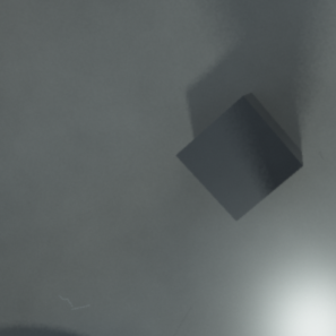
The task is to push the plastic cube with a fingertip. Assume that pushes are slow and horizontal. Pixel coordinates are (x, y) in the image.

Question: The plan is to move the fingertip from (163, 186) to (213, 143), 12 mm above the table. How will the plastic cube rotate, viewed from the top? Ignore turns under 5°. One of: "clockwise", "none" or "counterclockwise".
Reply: clockwise
